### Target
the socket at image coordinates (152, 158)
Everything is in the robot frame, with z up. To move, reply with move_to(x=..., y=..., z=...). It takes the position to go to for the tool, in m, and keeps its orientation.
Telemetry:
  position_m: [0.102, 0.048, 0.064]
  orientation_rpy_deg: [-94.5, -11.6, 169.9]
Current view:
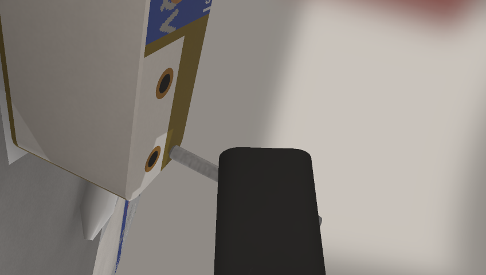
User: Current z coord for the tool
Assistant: 0.064 m
